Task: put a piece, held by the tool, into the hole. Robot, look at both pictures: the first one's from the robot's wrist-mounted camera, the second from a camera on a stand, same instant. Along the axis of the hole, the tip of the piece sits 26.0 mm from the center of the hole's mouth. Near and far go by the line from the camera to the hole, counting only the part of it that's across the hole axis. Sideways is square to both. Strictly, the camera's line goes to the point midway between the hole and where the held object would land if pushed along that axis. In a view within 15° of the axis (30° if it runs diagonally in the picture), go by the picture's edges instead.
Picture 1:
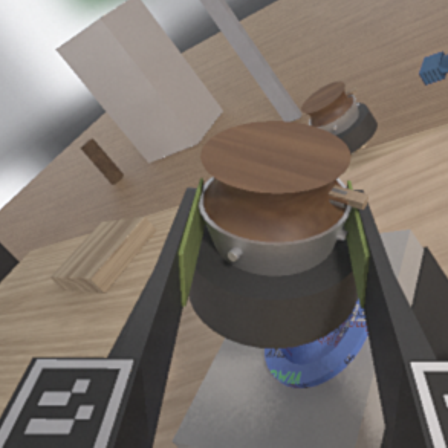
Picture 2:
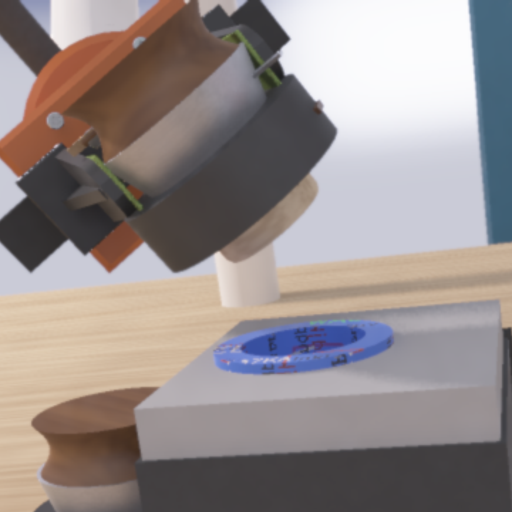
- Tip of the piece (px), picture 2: [274, 224]
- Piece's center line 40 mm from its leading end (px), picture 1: [275, 183]
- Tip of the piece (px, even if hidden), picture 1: [273, 297]
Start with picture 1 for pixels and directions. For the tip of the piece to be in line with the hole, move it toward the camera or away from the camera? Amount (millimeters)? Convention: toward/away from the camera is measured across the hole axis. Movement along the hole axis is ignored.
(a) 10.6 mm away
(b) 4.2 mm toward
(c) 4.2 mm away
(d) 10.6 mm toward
a
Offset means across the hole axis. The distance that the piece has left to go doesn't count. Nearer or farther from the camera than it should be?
nearer
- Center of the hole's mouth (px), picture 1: [315, 323]
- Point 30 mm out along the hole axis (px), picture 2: [286, 209]
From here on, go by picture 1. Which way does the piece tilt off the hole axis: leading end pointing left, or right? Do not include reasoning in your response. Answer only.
Left
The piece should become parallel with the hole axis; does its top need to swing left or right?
Left
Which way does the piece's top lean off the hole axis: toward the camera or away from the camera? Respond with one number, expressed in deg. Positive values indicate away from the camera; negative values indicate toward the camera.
-17
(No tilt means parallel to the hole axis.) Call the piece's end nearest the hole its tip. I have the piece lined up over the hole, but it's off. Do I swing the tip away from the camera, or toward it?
Toward the camera.
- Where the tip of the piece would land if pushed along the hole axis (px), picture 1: [318, 352]
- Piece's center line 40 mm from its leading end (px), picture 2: [158, 89]
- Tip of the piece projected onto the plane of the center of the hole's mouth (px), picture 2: [288, 331]
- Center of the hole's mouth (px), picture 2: [303, 340]
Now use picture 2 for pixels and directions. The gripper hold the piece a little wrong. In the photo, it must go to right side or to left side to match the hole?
Right side
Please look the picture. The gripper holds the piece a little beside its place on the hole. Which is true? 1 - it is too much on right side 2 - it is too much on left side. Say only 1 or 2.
2
